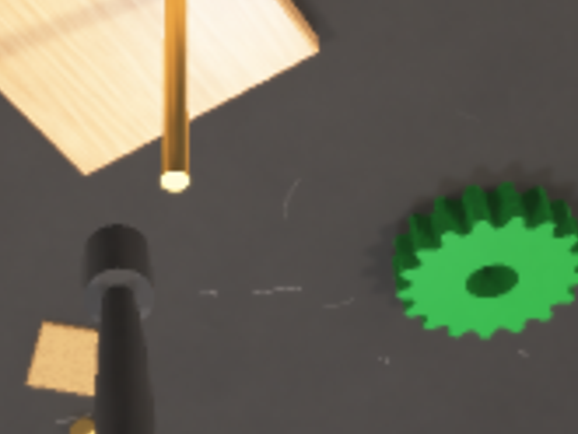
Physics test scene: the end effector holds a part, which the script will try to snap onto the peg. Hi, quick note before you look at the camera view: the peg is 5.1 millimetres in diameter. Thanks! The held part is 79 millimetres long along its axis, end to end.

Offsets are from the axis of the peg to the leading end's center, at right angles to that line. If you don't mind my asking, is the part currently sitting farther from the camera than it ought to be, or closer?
closer
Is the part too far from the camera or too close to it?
Too close to the camera, by 3.9 mm.
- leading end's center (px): (116, 252)
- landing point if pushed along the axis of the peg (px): (121, 164)
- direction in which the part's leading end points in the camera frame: [0.00, -0.56, 0.83]
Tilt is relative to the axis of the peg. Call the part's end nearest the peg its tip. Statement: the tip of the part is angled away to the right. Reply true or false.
false
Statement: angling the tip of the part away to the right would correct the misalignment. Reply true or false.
true
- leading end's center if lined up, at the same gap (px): (174, 269)
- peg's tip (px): (174, 180)
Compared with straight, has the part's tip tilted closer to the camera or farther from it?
Farther from the camera.
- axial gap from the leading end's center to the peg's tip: 22.3 mm
